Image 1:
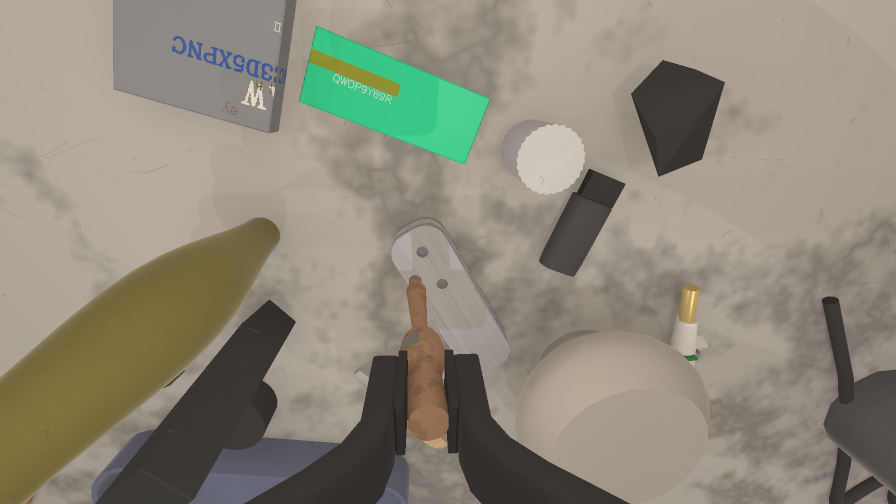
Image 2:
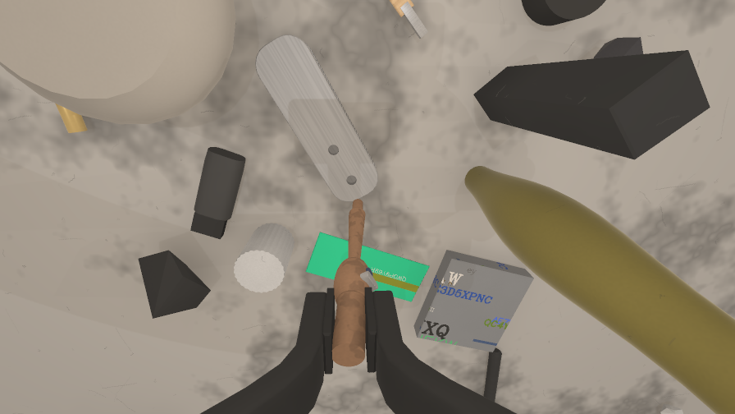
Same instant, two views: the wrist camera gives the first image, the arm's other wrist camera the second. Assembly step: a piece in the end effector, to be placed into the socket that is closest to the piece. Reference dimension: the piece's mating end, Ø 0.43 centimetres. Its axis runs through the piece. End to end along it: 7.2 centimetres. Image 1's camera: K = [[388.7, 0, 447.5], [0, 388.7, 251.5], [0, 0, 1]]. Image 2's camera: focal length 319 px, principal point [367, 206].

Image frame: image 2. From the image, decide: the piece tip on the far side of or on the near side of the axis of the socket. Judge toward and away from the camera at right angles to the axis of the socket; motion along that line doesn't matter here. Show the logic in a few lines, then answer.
Image 2: leading end at [357, 203], socket at [351, 180]
Image 1: leading end at [415, 280], socket at [422, 252]
Let g be the gap along the axis, d the offset away from image 2's camera, and s the offset to the right in image 2
s ≈ 2.3 mm
In image 2 it looks 9.6 mm out along the axis: 0.29 g + 0.96 d - 0.02 s = 9.6
In image 1 it looks 10.0 mm out along the axis: 0.37 g - 0.93 d + 0.07 s = 10.0
Solving: g = 29.5 mm, d = 1.1 mm
Answer: Far side

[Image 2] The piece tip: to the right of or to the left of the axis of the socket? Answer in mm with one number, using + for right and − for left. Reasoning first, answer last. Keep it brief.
Leading end at [357, 203], socket at [351, 180]
Gap along the axis ≈ 29.7 mm
Pushed straight in, it lands at [356, 182]
Its miss has a component of 4.5 px right
Scale that way ≈ 2.01 px/mm
Offset = 4.5 / 2.01 = 2.2 mm
Answer: 2.2

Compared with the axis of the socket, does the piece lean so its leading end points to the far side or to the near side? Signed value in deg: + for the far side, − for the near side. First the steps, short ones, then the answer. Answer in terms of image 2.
If it were straight, the piece would be seen about 21° from end-on
It's seen about 27° from end-on
Its back end leans 27 - 21 = 6° to the far side, so its leading end points to the near side
Answer: -6

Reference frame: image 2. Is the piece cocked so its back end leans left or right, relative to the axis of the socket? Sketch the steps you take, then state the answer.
Leading end at [357, 203]
50 mm back along its center line: [352, 285]
If it were straight, that would be at [363, 270]
The difference has a component of 11.5 px left
At about 3.72 px/mm, that's 11.5 / 3.72 = 3.1 mm
Its back end leans asin(3.1 / 50) = 4° that way, so its leading end points right
Answer: Left
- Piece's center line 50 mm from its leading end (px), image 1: [422, 356]
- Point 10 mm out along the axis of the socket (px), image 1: [422, 261]
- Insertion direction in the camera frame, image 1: [-0.06, -0.37, 0.93]
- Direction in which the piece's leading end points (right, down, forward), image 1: [-0.11, -0.27, 0.96]
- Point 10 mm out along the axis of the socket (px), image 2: [351, 186]
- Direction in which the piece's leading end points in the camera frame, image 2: [0.00, -0.46, 0.89]
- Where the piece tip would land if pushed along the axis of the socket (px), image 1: [416, 249]
